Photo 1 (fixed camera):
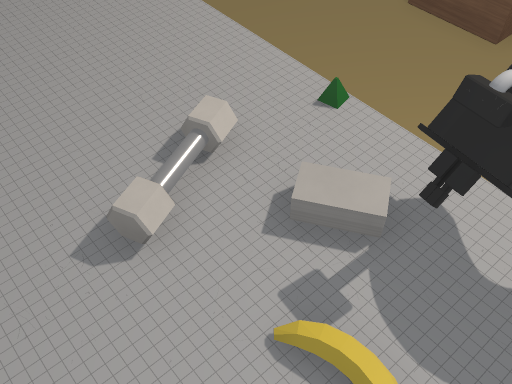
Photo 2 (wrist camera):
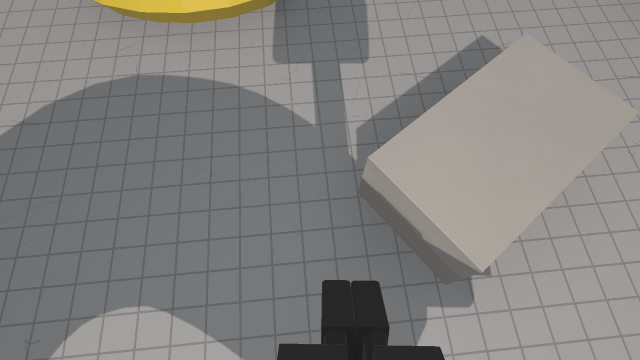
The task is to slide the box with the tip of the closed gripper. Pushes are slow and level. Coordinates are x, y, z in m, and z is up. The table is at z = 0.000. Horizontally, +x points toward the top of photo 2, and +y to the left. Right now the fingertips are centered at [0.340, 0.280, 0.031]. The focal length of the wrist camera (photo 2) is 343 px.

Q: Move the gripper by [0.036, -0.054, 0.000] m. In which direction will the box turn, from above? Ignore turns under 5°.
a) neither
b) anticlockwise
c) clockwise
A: b
